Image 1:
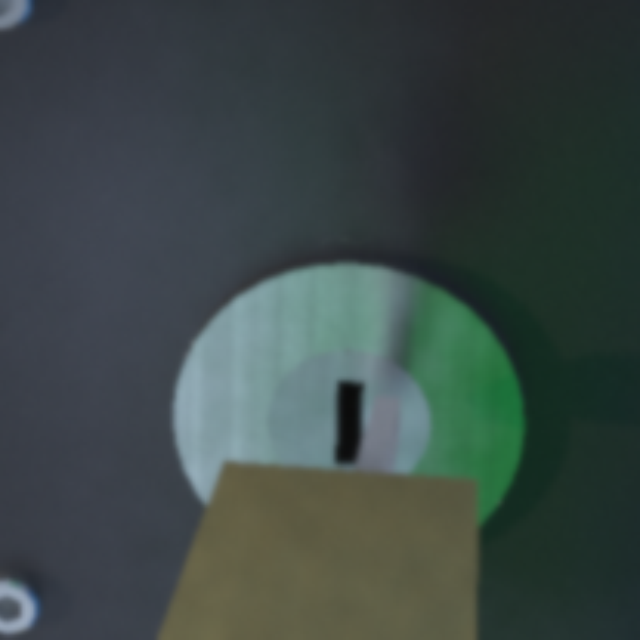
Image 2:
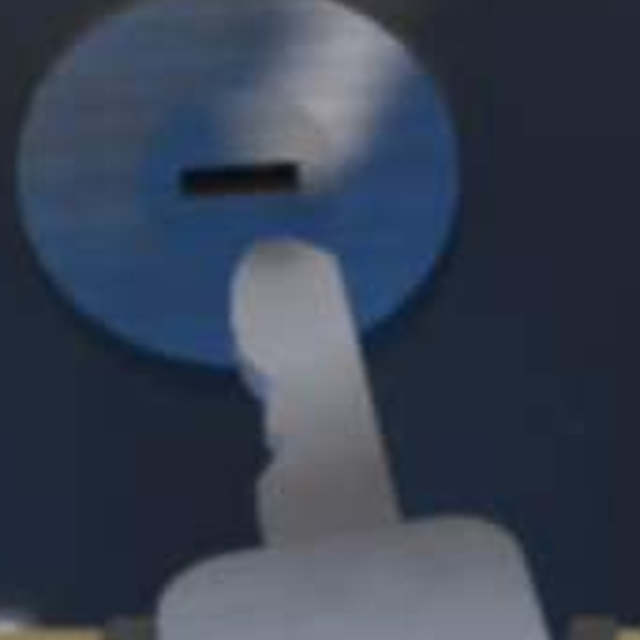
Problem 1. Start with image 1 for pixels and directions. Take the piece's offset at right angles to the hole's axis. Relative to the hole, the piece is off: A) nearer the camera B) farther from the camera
A
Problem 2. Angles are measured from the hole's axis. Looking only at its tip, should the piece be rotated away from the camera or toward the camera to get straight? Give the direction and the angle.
Toward the camera, 11°
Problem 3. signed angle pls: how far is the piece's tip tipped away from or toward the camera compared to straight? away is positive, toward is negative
+11°
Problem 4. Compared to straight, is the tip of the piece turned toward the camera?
No
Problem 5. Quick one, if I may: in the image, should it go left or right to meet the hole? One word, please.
left
